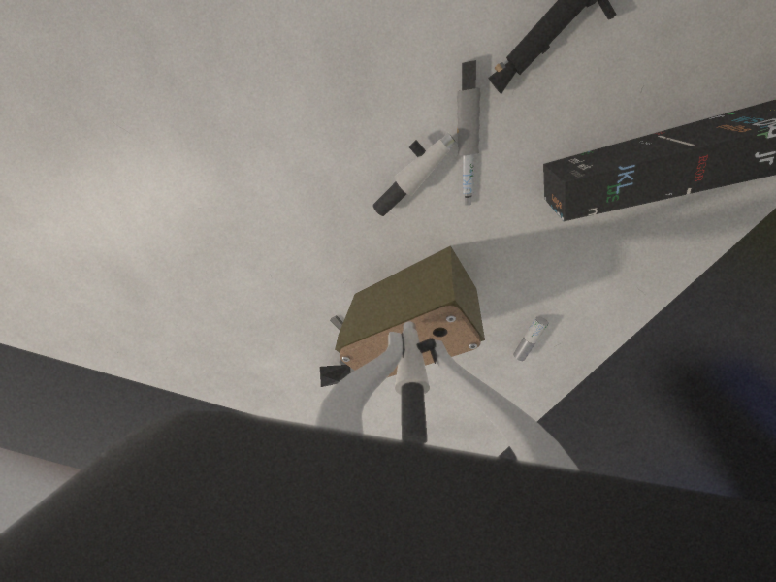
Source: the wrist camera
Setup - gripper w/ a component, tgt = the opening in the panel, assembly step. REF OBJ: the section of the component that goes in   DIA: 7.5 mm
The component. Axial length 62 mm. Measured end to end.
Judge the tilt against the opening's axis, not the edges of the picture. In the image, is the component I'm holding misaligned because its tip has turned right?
No
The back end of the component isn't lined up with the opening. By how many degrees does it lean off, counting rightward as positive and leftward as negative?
+2°
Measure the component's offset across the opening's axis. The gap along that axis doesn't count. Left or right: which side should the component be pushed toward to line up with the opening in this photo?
right
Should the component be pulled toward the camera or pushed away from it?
pushed
